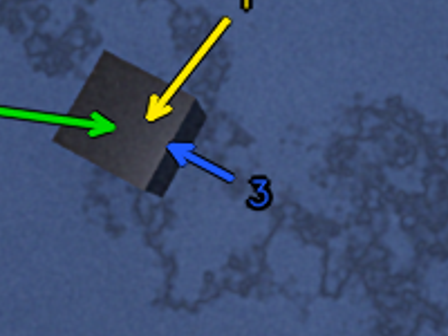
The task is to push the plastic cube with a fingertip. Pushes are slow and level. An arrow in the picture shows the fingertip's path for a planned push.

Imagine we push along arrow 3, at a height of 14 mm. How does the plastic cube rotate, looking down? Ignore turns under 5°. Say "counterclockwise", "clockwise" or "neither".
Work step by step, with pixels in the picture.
The push goes from (230, 178) to (171, 146).
In the picture, it goes mostly left.
The center of mass is at (135, 128).
The push's line passes through the center of mass.
Pushing left, through the center of mass, slides it with almost no turn.
Answer: neither
